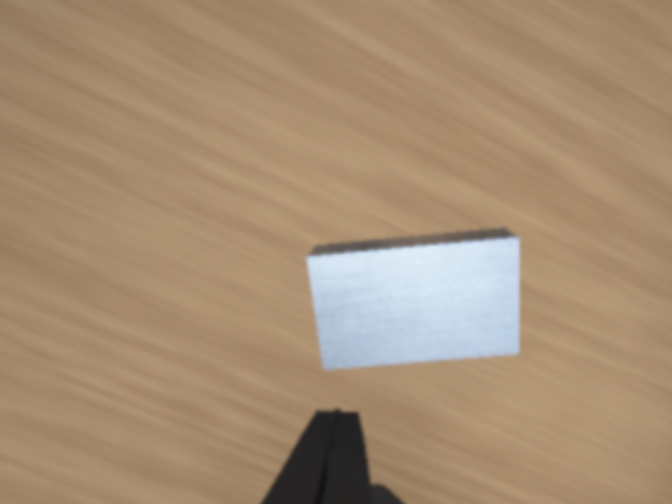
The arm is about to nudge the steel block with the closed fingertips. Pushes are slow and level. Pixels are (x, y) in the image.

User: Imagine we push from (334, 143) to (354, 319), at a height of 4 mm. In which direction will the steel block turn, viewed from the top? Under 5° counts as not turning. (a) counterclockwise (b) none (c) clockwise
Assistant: a

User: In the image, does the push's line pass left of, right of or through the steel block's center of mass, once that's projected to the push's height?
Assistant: Left of it

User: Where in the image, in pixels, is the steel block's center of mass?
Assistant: (414, 298)

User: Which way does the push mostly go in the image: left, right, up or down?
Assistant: down
